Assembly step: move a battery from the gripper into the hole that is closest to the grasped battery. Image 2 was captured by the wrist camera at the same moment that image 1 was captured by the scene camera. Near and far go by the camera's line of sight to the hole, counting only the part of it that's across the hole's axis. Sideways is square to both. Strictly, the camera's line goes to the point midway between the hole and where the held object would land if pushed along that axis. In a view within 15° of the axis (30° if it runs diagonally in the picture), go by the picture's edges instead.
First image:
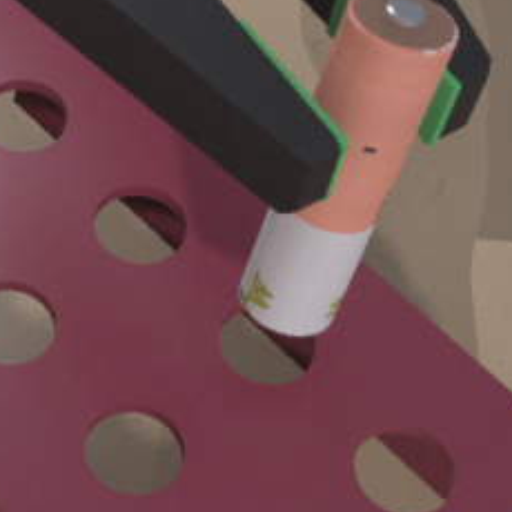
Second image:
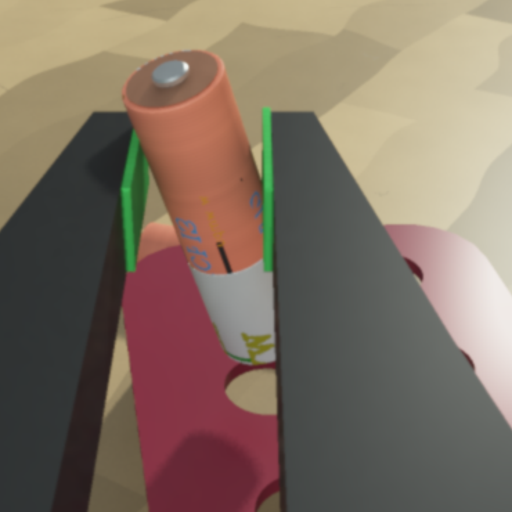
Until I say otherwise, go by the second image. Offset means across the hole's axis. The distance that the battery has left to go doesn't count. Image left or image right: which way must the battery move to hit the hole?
Image right

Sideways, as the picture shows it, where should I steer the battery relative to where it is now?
Further right

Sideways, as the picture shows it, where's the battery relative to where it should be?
Too far left

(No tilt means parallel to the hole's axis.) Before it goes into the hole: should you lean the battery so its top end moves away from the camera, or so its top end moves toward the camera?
away

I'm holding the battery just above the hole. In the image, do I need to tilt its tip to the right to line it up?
No

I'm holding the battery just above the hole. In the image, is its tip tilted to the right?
Yes

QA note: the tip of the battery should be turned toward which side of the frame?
Left
